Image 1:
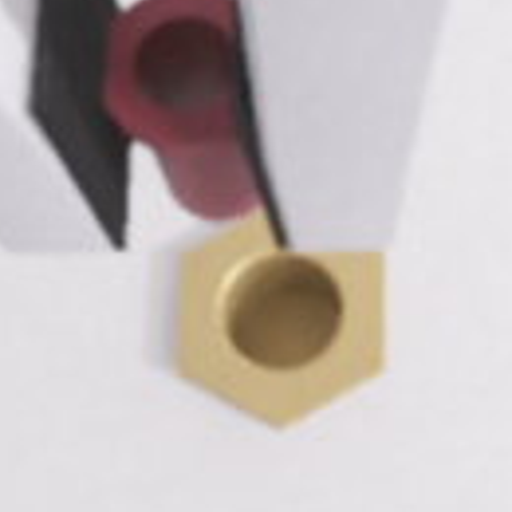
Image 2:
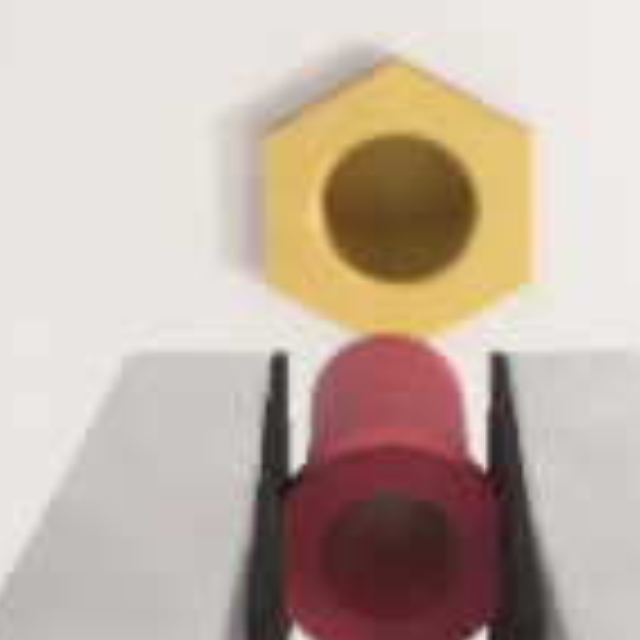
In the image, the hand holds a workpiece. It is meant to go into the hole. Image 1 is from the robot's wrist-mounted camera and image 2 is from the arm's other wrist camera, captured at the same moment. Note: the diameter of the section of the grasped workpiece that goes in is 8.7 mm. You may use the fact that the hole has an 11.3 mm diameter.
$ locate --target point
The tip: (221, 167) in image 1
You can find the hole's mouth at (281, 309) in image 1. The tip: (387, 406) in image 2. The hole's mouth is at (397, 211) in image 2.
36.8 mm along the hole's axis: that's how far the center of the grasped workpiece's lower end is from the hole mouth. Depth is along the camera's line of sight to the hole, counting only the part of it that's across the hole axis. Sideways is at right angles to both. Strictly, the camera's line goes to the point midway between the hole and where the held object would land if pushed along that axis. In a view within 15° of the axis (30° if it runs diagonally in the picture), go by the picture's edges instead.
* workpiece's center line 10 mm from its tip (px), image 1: (203, 116)
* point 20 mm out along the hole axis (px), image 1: (258, 239)
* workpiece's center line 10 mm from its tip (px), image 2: (388, 479)
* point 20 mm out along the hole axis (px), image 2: (401, 305)
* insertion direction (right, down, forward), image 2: [0.01, -0.25, 0.97]
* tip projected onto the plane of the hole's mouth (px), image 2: (382, 211)
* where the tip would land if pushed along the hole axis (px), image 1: (270, 309)
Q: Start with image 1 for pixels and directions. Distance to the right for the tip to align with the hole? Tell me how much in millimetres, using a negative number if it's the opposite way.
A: 1.0
